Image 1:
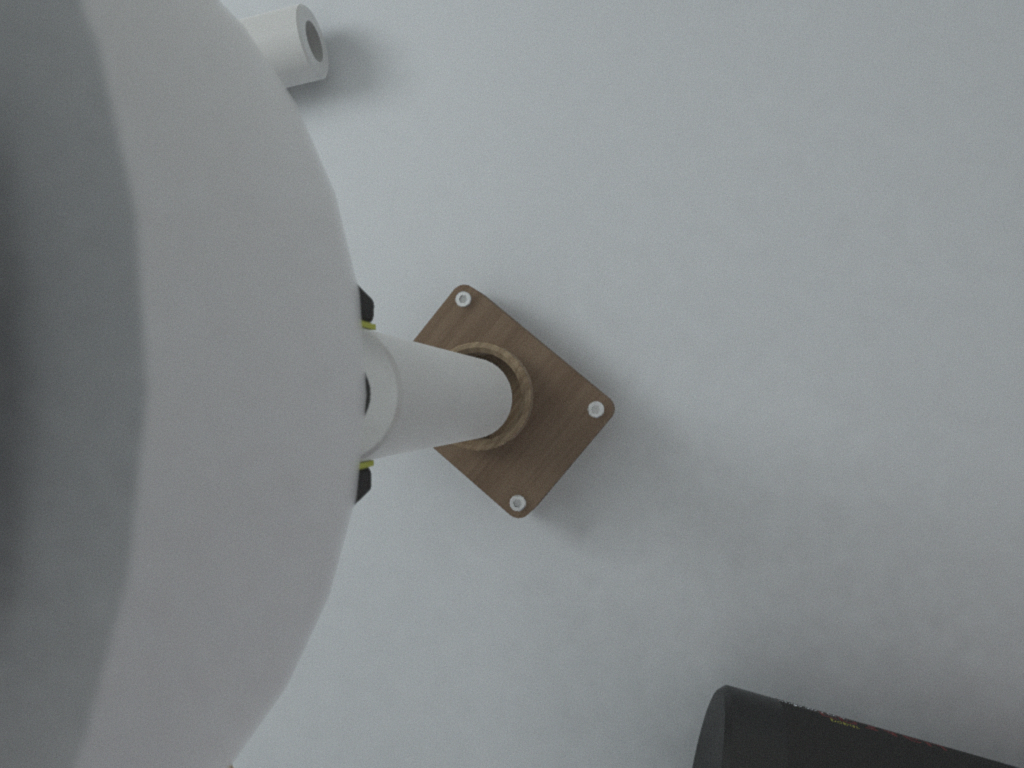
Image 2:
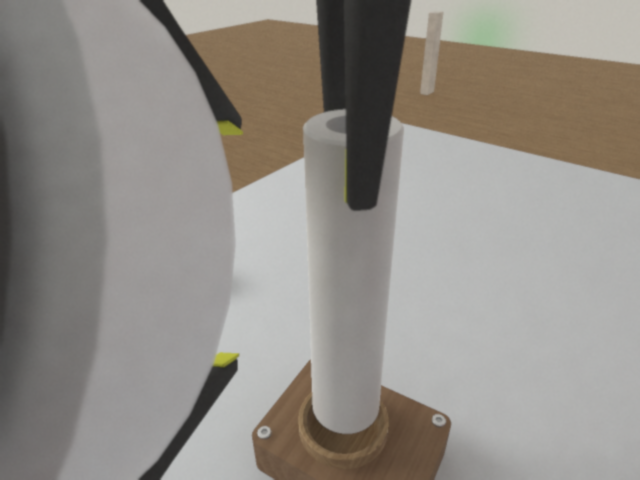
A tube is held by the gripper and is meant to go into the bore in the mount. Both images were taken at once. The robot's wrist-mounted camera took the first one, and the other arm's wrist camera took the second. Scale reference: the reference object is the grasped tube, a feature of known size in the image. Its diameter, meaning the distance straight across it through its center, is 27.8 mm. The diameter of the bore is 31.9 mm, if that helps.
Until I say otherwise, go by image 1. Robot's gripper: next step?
It's lined up and straight, so guide it straight in.
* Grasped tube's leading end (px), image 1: (472, 398)
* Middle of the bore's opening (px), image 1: (476, 396)
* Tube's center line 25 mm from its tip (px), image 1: (454, 397)
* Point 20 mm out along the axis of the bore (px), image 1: (463, 396)
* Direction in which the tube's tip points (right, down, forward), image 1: [0.18, 0.02, 0.98]
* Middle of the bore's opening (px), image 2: (343, 417)
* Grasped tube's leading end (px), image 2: (345, 403)
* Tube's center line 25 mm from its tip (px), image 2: (346, 362)
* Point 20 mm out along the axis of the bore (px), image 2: (344, 386)
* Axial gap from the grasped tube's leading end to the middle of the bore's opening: 9.8 mm
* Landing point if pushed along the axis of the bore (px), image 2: (345, 418)
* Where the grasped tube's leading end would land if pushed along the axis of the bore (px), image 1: (478, 398)
